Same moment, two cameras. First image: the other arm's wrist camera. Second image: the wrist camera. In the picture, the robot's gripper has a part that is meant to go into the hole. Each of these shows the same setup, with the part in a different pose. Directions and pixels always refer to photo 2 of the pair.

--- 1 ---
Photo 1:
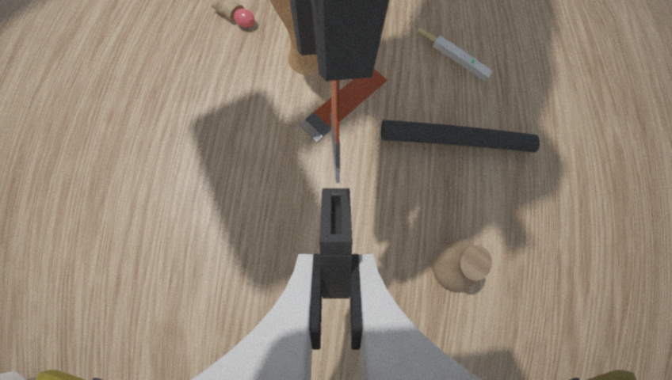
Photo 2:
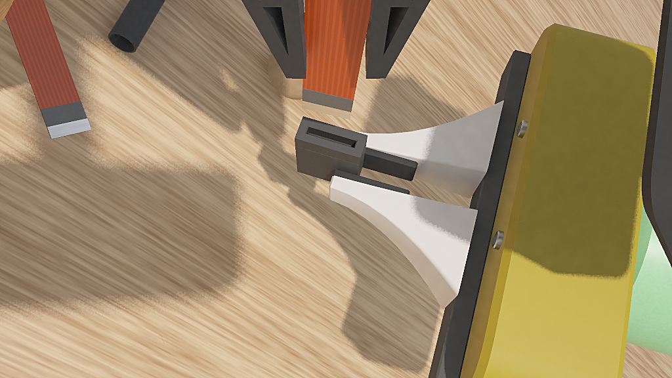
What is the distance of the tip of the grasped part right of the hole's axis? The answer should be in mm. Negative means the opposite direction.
-2

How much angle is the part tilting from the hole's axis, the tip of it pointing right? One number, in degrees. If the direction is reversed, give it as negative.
-2
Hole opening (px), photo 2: (331, 136)
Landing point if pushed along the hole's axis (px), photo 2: (325, 135)
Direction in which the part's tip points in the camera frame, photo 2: [-0.07, 0.36, 0.93]

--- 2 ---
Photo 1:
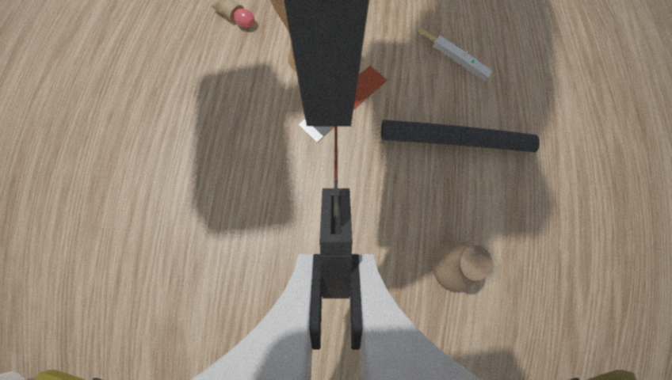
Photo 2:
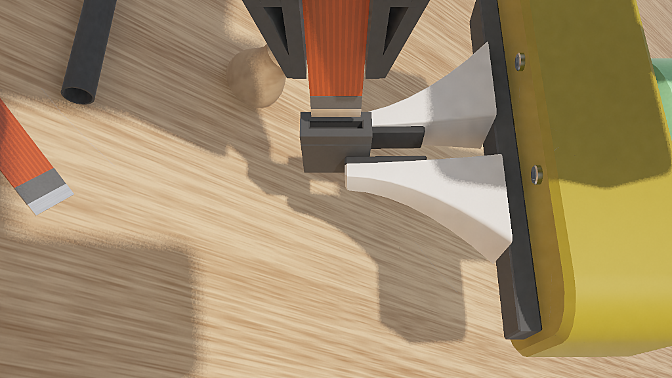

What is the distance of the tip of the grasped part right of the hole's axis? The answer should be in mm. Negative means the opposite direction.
0

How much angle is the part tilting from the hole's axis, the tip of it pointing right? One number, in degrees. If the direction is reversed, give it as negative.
0
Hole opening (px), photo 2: (335, 124)
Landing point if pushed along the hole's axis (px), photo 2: (335, 124)
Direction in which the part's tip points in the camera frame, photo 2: [0.00, 0.38, 0.92]

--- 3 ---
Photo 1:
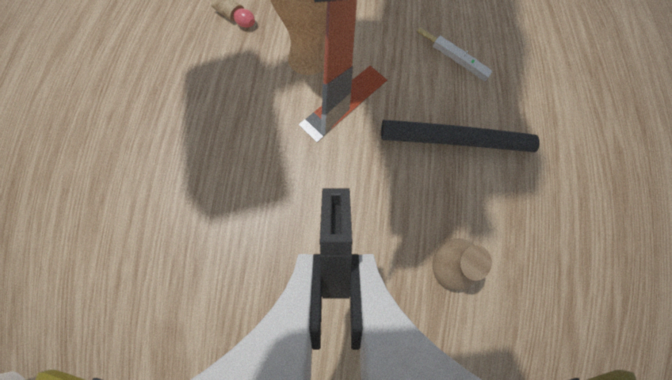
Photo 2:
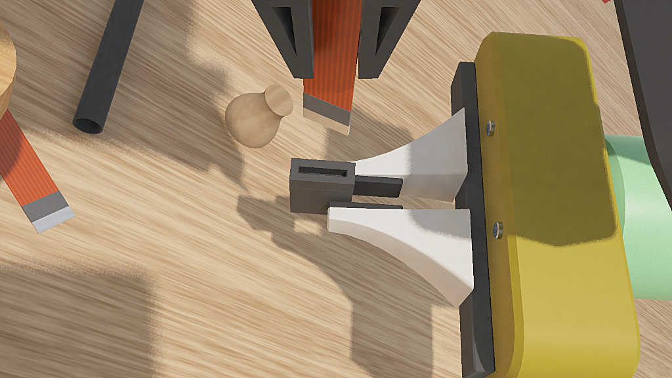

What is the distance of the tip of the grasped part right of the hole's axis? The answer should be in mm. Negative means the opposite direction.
0

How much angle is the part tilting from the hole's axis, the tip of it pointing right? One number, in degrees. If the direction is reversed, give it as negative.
+1
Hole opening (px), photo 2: (322, 170)
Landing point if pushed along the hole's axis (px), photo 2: (322, 170)
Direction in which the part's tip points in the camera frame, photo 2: [-0.05, 0.49, 0.87]

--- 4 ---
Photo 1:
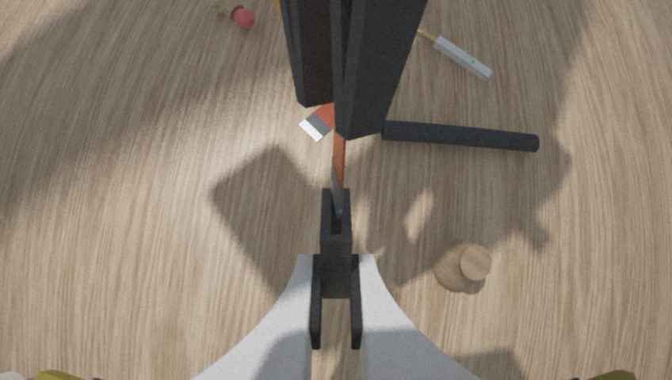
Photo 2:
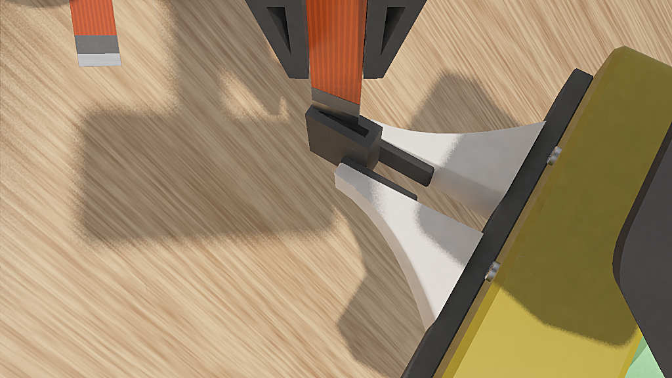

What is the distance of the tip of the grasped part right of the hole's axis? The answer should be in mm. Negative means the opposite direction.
-2

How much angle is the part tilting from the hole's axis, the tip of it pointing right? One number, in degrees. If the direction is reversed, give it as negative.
-1
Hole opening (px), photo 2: (343, 120)
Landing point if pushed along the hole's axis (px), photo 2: (335, 116)
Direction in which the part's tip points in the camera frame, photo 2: [0.00, 0.38, 0.92]

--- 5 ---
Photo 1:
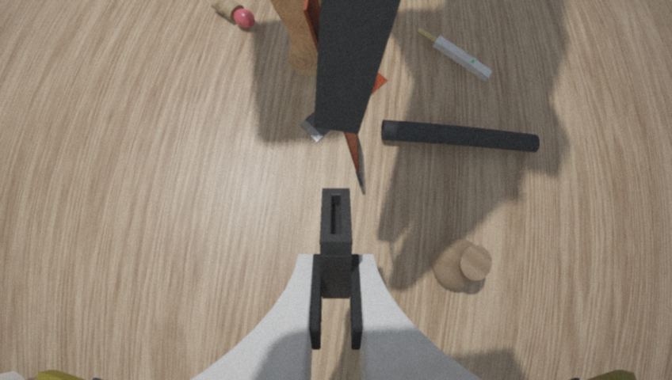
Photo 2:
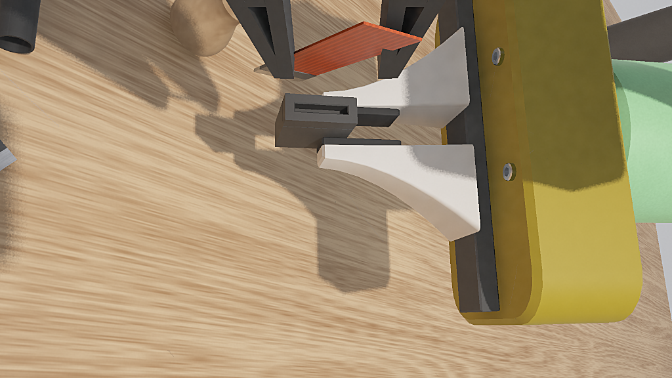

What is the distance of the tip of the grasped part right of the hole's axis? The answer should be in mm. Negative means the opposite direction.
-14

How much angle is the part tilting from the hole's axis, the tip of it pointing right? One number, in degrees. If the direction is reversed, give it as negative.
-21
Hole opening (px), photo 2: (321, 108)
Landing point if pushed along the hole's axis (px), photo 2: (275, 79)
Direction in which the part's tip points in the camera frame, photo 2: [-0.49, -0.02, 0.87]

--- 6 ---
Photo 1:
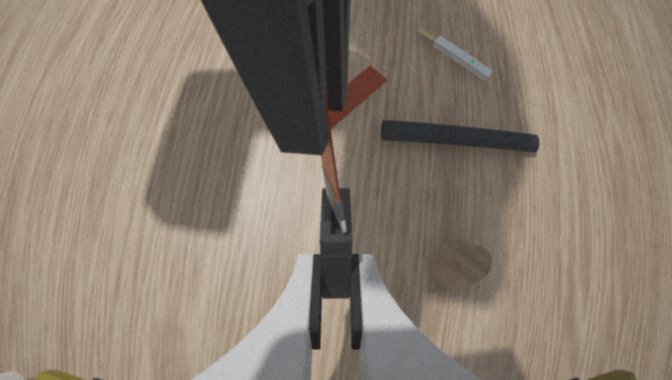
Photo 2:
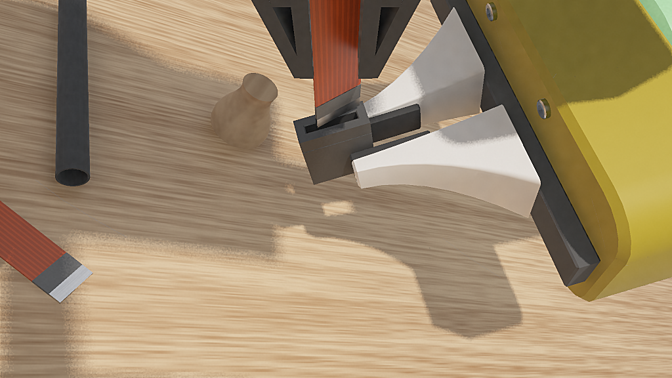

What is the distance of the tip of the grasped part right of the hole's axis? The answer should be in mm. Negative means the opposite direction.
+2

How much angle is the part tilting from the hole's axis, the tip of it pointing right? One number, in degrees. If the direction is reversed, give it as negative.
-6
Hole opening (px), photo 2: (331, 121)
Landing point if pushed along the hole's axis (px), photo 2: (338, 119)
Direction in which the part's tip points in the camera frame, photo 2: [0.00, 0.38, 0.92]
